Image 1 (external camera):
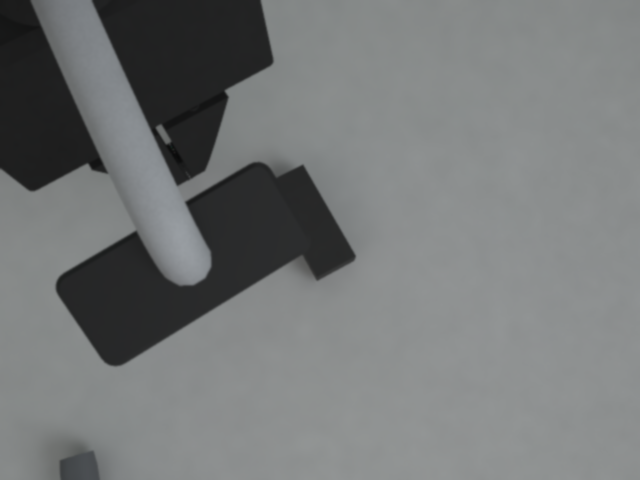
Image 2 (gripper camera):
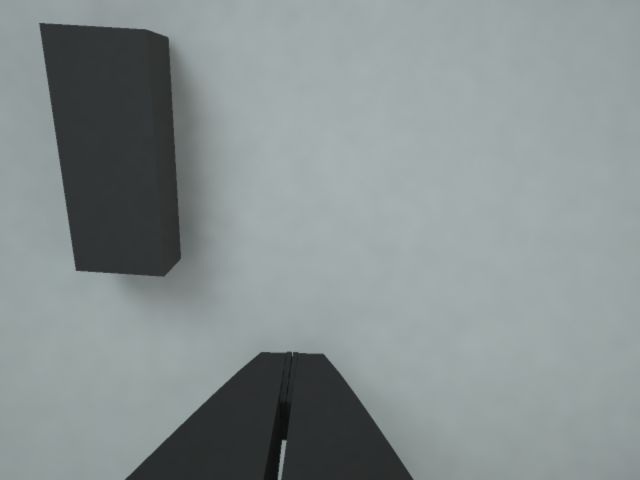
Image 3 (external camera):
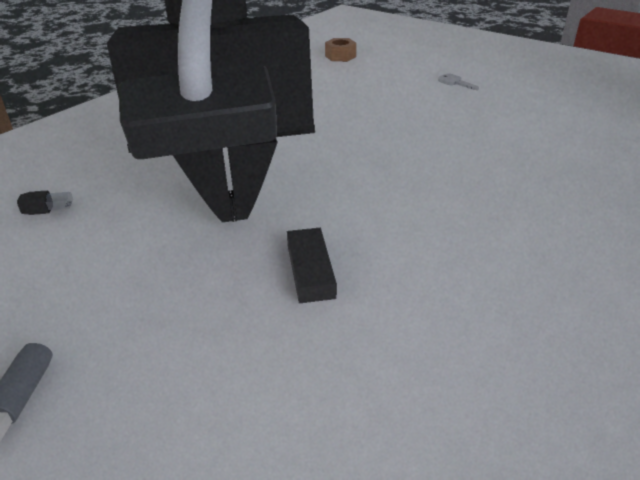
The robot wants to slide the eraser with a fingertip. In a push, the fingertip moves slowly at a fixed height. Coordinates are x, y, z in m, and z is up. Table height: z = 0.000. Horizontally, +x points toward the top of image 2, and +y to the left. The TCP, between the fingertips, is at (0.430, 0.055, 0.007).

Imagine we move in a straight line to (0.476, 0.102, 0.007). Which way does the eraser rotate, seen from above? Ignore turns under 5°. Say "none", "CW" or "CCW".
CW
